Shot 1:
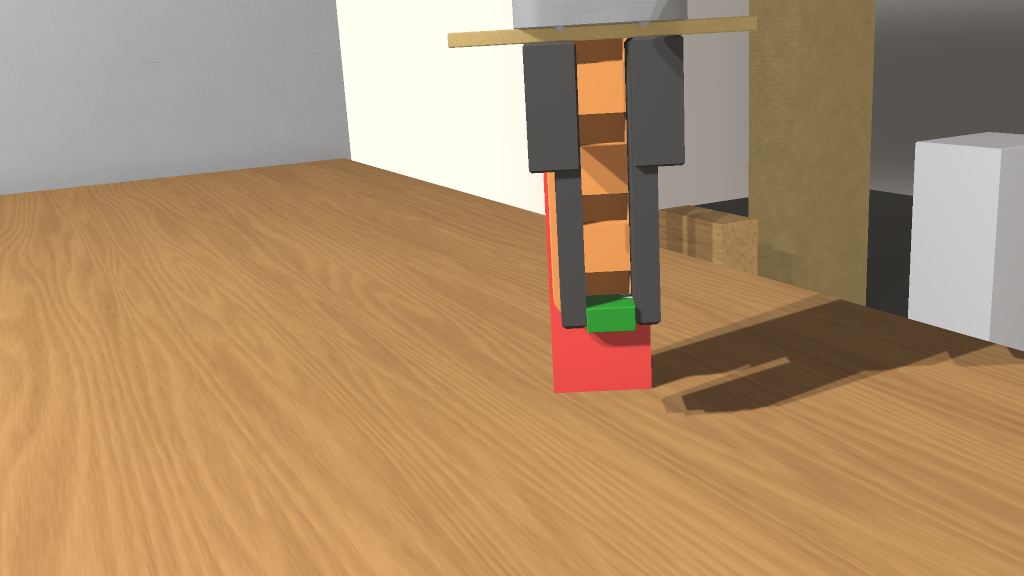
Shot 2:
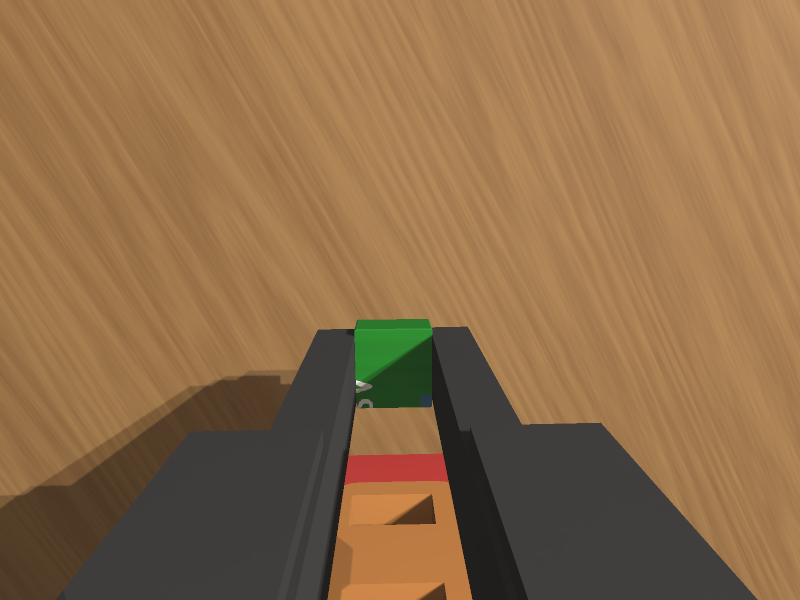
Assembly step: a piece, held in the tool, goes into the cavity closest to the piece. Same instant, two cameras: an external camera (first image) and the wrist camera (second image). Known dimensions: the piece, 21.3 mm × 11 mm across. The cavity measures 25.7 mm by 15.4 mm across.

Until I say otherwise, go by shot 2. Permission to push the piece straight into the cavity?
Yes. It's lined up and straight, so slide it straight in.
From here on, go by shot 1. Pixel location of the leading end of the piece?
(607, 305)
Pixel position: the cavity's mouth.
(604, 286)
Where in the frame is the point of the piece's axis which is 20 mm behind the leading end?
(611, 318)
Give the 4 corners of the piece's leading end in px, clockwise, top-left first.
(584, 295), (630, 293), (631, 316), (585, 318)
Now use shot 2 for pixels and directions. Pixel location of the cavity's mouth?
(392, 508)
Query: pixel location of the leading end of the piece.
(394, 400)
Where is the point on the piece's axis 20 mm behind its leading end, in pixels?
(393, 334)
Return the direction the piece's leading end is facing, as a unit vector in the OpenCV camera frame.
[0.01, 0.98, 0.21]
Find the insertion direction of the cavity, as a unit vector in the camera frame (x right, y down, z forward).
[0.01, 0.98, 0.21]
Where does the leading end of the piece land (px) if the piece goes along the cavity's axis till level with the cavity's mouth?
(395, 509)
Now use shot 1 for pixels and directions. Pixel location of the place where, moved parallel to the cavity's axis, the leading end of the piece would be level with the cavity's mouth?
(602, 286)
